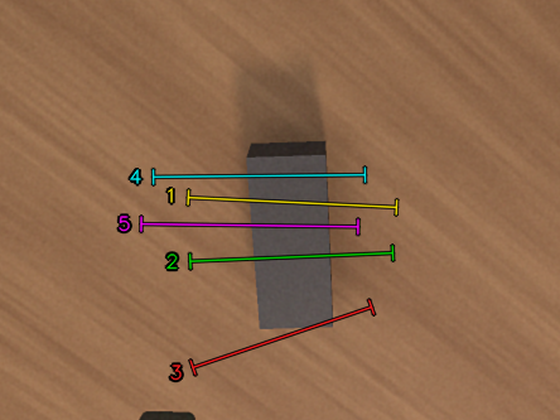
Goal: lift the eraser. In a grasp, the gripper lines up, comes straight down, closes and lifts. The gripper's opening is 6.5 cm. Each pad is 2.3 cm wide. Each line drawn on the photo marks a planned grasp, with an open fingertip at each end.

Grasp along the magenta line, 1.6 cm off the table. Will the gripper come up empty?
Yes.
